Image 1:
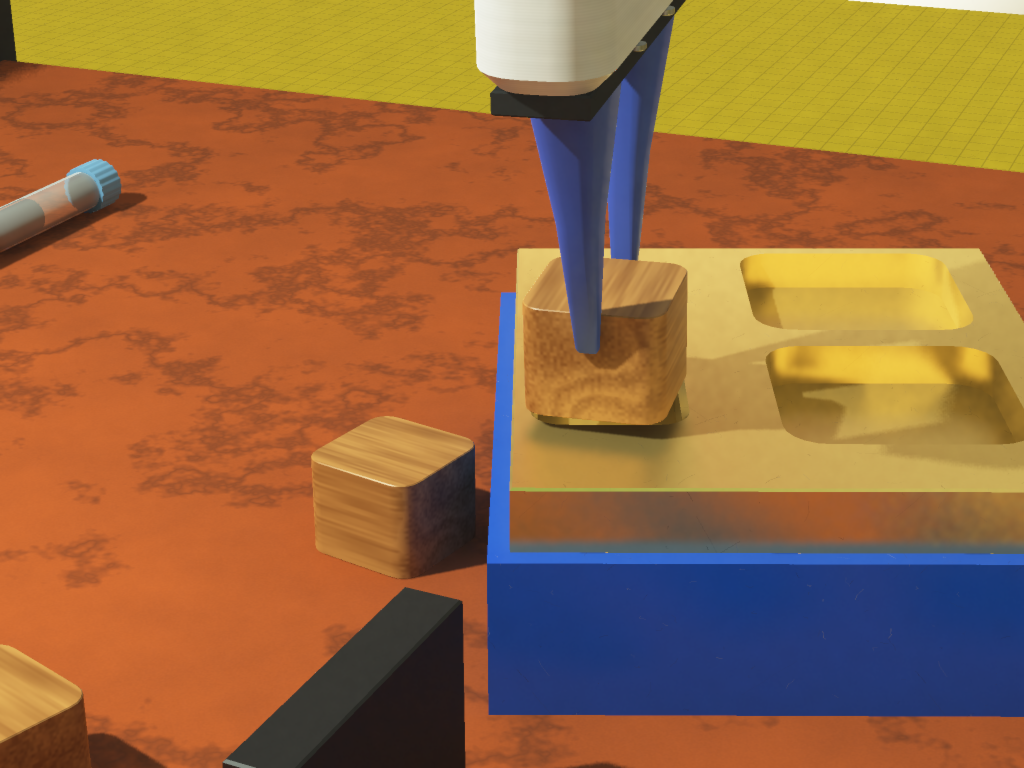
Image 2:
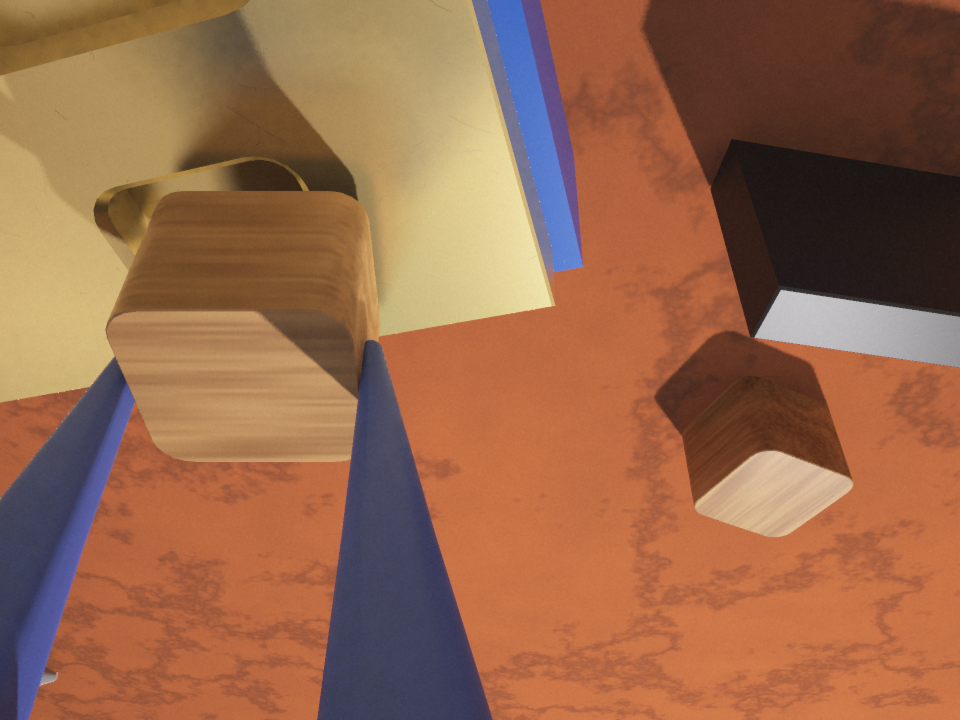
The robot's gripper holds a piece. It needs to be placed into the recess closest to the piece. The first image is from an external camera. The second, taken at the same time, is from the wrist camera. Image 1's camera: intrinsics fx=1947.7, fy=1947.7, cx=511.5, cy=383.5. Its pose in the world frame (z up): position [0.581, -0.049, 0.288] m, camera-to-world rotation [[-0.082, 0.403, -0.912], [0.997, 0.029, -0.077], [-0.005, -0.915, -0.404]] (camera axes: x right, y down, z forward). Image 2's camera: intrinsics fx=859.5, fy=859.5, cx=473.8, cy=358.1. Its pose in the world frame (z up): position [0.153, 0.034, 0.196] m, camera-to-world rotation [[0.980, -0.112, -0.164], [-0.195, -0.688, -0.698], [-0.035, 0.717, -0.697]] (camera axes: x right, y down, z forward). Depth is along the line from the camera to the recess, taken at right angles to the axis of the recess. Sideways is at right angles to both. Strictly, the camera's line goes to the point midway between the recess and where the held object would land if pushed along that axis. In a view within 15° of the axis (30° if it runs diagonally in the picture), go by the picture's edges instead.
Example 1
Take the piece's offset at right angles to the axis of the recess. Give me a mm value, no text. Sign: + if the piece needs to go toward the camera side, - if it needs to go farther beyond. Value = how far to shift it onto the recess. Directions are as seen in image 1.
-10.0
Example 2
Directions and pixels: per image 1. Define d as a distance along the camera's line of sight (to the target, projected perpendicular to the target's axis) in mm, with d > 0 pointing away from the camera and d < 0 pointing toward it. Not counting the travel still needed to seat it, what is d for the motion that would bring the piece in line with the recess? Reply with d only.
10.0
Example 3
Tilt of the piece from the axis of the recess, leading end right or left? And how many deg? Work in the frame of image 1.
1° right
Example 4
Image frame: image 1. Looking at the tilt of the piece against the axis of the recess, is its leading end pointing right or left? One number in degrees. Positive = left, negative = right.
-1
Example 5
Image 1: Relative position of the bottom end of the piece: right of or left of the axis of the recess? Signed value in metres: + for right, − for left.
-0.0004
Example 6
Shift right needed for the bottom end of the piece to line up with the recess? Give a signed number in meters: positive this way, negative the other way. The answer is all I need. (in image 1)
0.0004
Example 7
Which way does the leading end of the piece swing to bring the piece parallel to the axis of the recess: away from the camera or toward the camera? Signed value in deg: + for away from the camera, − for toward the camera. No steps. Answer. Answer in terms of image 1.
-2
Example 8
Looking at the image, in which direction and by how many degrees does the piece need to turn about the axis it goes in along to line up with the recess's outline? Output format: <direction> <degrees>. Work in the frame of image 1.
counterclockwise 15
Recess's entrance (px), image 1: [608, 391]
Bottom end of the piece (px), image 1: [607, 389]
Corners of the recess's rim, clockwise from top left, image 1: [537, 364], [674, 364], [683, 421], [537, 421]
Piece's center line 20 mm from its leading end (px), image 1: [606, 323]
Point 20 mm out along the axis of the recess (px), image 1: [609, 326]
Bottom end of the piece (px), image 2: [274, 273]
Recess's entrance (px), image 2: [232, 262]
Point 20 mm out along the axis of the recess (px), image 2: [207, 331]
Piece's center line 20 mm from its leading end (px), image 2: [256, 346]
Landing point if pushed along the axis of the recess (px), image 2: [279, 256]
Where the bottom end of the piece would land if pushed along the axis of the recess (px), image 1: [606, 406]
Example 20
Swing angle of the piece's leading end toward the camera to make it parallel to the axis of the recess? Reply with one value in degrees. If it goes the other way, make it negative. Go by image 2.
0
